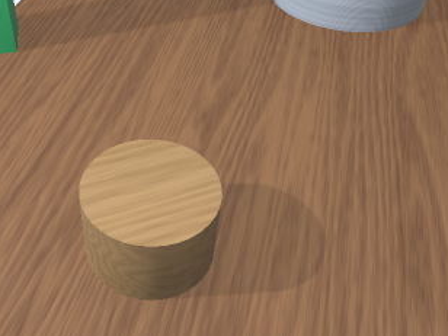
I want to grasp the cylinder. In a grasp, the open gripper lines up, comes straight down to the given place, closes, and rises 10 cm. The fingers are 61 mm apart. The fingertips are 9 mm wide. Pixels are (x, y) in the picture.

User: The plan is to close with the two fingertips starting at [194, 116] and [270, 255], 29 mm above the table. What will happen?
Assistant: The fingers miss it, and close on air.
